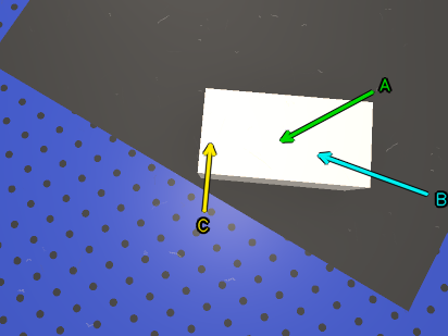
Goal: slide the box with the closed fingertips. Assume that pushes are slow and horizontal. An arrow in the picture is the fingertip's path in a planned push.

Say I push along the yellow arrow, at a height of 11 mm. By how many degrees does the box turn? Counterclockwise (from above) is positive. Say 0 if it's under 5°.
-27

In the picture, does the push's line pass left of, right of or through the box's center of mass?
Left of it

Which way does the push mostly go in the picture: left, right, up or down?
up

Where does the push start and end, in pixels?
From (204, 210) to (210, 145)
